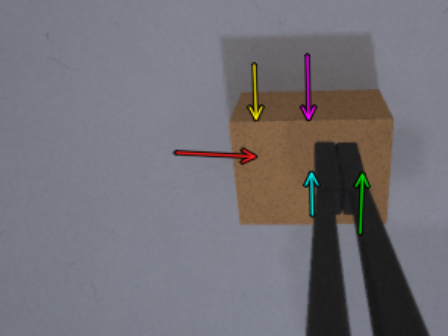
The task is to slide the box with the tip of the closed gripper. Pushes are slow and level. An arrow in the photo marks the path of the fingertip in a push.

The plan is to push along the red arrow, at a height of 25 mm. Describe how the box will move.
It slides along with almost no turn.
